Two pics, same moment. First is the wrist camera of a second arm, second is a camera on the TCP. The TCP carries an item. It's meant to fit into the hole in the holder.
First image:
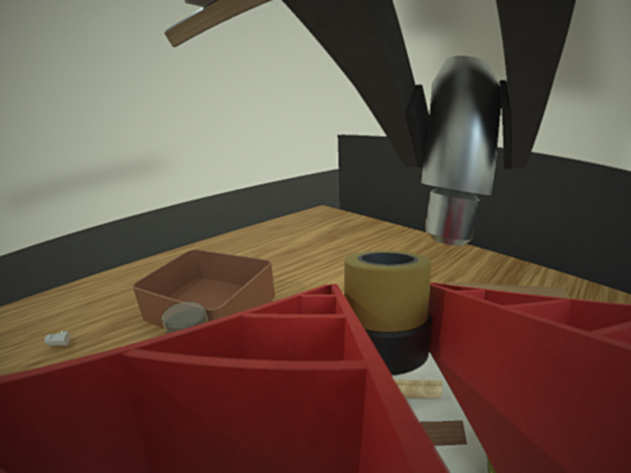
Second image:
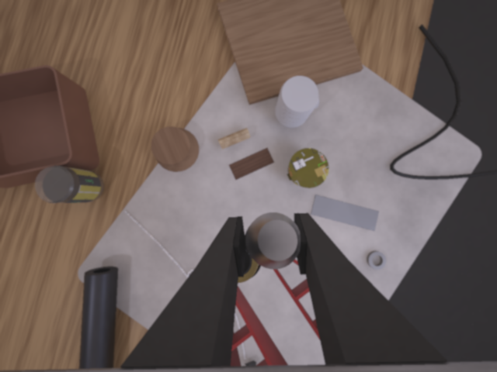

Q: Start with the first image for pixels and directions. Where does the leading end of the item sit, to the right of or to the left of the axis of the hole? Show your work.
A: Tip at (447, 240), hole at (388, 258)
Gap along the axis ≈ 3.9 mm
Pushed straight in, it lands at (446, 255)
Its miss has a component of 58.5 px to the right
Scale that way ≈ 3.82 px/mm
Offset = 58.5 / 3.82 = 15.3 mm
So: right
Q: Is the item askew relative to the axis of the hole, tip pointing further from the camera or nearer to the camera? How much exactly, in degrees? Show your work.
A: If it were straight, the item would be seen about 81° from end-on
It's seen about 79° from end-on
Its rear end leans 81 - 79 = 2° nearer to the camera, so its tip points further from the camera
So: further, 2°
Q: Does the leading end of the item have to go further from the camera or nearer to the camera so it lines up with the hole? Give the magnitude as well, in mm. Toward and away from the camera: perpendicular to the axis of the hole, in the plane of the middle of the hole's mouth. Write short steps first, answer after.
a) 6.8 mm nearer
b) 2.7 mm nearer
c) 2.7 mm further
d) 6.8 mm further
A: Tip at (447, 240), hole at (388, 258)
Gap along the axis ≈ 3.9 mm
Pushed straight in, it lands at (446, 255)
Its miss has a component of 5.5 px further from the camera
Scale that way ≈ 0.81 px/mm
Offset = 5.5 / 0.81 = 6.8 mm
So: a
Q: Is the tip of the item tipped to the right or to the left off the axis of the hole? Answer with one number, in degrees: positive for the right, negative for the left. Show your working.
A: Tip at (447, 240)
30 mm back along its center line: (463, 127)
If it were straight, that would be at (447, 126)
The difference has a component of 15.4 px to the right
At about 3.75 px/mm, that's 15.4 / 3.75 = 4.1 mm
Its rear end leans asin(4.1 / 30) = 8° that way, so its tip points to the left
So: -8
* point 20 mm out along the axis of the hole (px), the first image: (388, 178)
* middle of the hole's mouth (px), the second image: (237, 260)
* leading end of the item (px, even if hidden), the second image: (261, 239)
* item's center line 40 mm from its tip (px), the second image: (273, 239)
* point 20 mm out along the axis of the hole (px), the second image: (230, 265)
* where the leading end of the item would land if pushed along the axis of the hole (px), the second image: (261, 239)
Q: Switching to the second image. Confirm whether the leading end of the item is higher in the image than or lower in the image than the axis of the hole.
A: higher
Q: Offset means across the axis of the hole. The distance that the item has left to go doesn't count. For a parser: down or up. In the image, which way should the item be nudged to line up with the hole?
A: down
